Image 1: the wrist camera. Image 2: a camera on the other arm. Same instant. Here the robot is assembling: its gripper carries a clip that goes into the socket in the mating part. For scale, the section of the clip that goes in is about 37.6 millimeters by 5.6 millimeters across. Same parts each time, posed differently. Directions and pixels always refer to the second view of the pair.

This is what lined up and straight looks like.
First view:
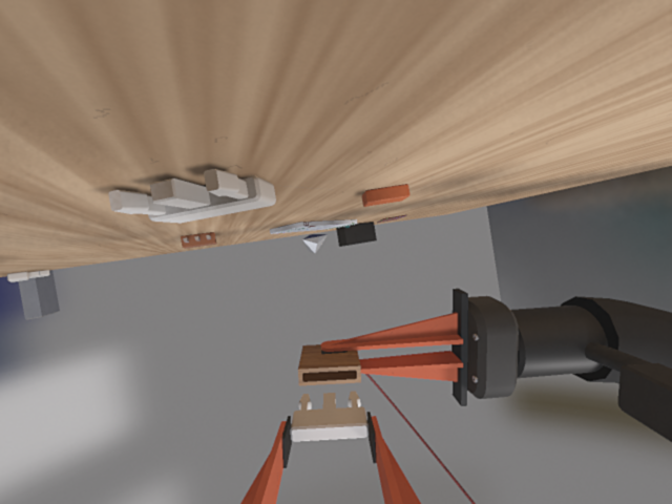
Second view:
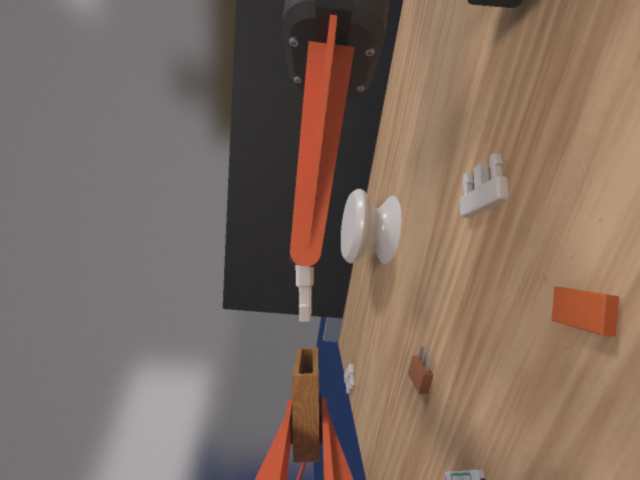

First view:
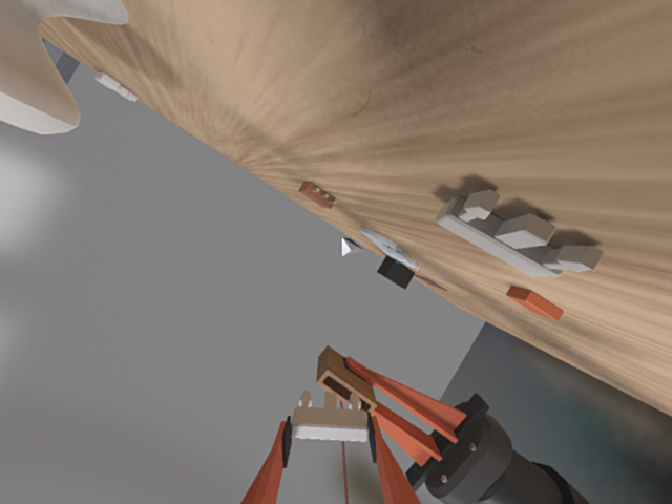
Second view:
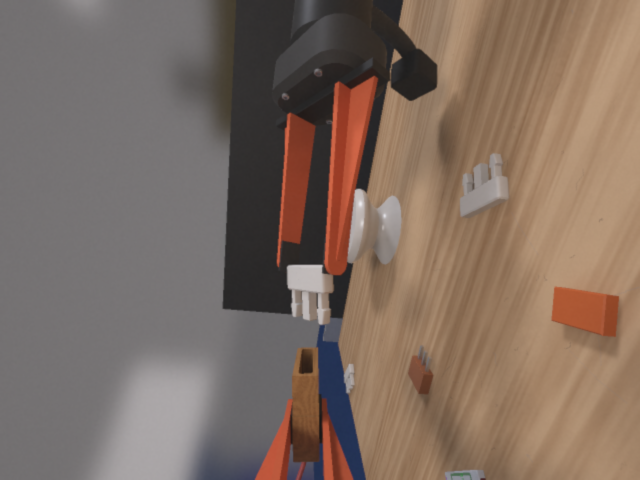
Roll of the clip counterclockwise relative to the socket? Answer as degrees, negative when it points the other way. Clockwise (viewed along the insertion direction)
34

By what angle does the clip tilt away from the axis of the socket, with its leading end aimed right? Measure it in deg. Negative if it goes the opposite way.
1

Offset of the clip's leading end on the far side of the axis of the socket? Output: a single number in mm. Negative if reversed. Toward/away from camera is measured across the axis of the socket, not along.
16.0

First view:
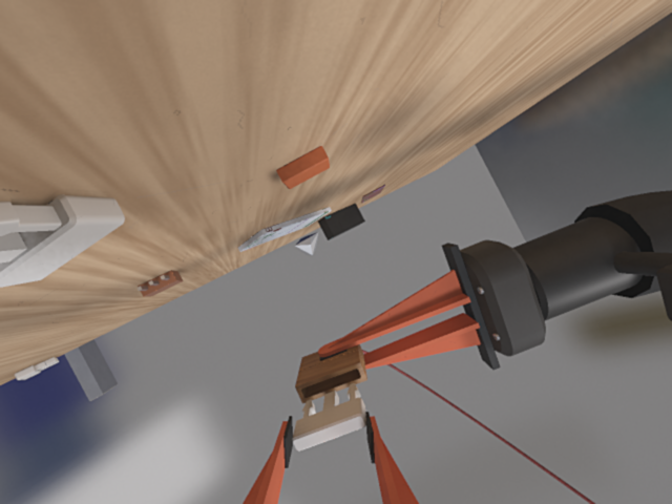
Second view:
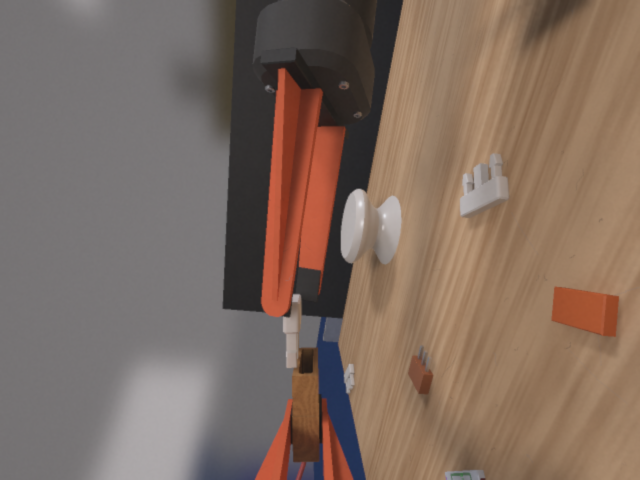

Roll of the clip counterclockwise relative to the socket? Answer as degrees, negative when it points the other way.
2

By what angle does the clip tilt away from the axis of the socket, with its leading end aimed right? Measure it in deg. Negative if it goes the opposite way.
0

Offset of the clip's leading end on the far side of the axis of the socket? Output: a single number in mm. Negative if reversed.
2.9

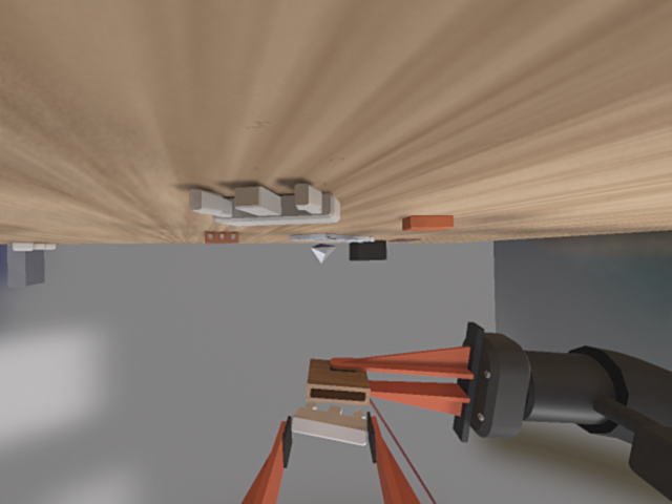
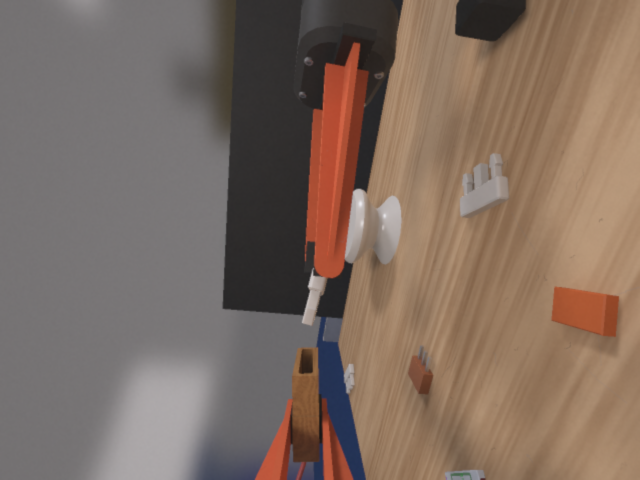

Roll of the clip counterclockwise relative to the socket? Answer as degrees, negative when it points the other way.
-2

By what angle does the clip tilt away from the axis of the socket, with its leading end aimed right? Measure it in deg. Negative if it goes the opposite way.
-16

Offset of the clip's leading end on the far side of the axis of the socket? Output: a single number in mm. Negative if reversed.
2.0

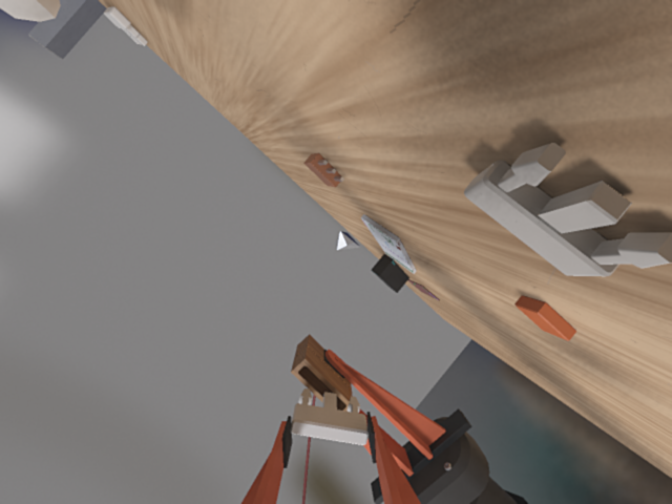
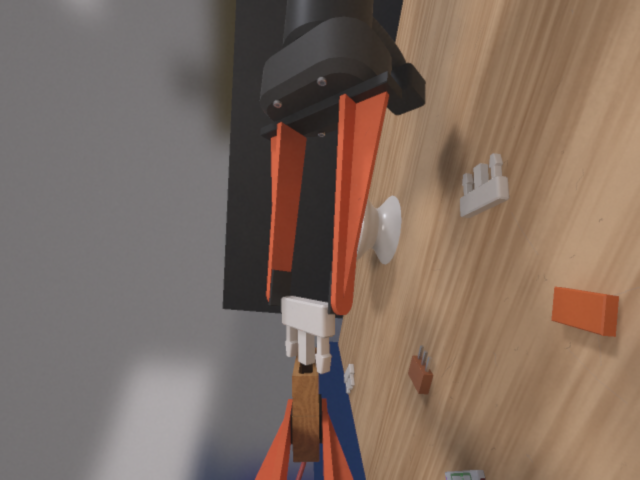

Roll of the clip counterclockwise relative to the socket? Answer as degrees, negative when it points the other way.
36

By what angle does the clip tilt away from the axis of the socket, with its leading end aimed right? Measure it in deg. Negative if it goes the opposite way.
0

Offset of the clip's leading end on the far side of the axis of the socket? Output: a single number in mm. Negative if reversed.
-6.4
